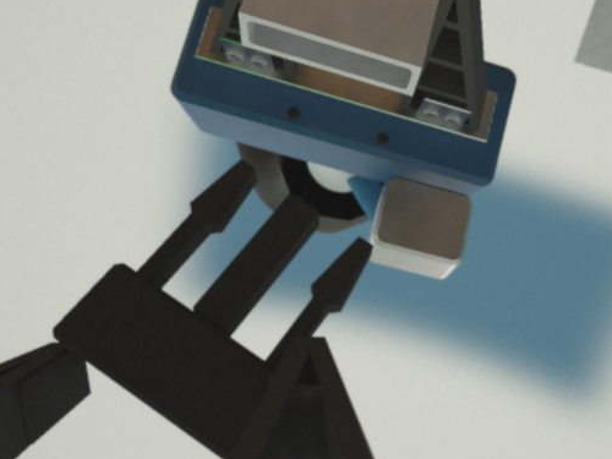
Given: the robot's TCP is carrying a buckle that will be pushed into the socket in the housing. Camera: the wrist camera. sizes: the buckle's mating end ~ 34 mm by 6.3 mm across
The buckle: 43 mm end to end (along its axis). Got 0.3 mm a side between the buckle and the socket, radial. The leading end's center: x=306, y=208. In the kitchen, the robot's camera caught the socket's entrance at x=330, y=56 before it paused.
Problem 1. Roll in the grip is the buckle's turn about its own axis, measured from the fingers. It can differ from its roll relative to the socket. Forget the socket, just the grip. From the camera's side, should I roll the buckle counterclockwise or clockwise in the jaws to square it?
counterclockwise

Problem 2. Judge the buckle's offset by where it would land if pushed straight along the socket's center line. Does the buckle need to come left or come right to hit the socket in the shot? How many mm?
Left, 4.5 mm

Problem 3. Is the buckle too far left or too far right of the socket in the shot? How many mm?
Right, 4.5 mm

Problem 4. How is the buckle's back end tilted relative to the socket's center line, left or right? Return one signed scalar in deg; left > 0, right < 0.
20.9

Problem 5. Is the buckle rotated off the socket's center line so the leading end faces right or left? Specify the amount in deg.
right, 20.9 degrees

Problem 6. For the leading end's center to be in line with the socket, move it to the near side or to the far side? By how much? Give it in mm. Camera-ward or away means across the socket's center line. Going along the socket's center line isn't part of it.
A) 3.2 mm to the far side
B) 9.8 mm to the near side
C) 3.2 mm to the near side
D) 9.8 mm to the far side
C

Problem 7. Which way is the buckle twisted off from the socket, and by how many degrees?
Counterclockwise, 3.5°

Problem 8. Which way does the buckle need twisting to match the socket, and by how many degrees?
Clockwise, 3.5°
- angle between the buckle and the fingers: 55.8 degrees
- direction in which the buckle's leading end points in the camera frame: [0.53, -0.75, 0.40]
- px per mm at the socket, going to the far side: 3.0
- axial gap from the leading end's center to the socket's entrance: 32.9 mm
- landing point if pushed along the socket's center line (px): x=347, y=72
